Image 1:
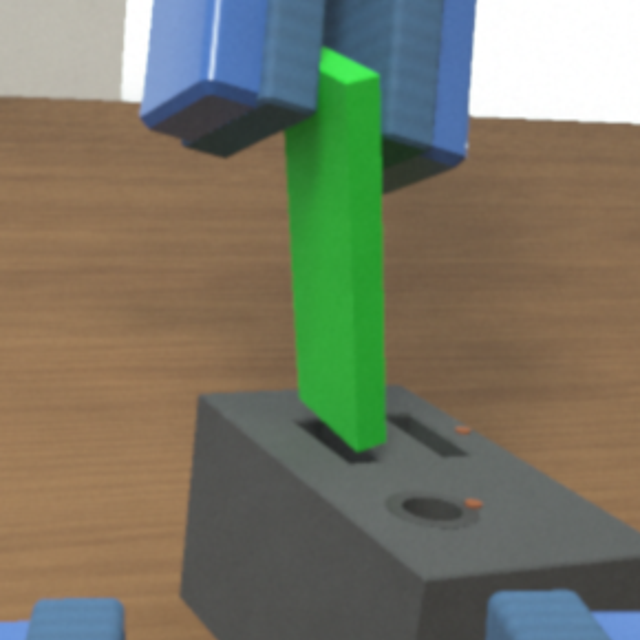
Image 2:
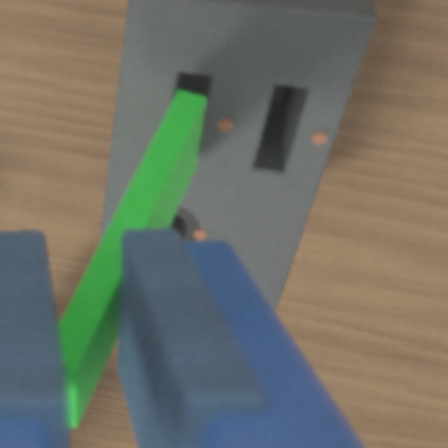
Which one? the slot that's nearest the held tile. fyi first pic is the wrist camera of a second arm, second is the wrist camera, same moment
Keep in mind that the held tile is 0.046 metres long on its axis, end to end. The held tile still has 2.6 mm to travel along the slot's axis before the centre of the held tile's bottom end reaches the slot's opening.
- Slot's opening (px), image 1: (337, 439)
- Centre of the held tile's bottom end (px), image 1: (341, 420)
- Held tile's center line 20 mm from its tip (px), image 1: (335, 277)
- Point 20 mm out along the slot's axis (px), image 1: (358, 286)
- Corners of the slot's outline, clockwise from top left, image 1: (293, 420), (324, 418), (383, 460), (350, 462)
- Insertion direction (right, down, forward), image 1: [-0.08, 0.92, 0.39]
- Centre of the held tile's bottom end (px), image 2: (187, 130)
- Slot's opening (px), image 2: (187, 119)
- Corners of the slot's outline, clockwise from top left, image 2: (179, 73), (212, 78), (194, 161), (164, 157)
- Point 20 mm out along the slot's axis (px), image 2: (179, 212)
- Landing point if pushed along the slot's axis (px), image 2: (188, 119)
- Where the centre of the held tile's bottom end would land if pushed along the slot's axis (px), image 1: (338, 439)
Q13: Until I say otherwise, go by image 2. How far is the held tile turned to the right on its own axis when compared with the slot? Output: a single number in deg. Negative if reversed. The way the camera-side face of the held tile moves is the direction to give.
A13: -1.7
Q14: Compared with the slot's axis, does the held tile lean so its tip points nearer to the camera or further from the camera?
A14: Nearer
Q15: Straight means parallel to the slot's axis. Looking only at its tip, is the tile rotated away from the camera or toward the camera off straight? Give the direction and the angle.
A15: Toward the camera, 6.7°
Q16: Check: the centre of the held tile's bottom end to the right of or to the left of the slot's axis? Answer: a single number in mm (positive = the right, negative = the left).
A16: 0.2
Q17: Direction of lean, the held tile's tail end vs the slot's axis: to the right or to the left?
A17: Left
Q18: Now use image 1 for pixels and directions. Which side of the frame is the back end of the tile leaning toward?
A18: Left
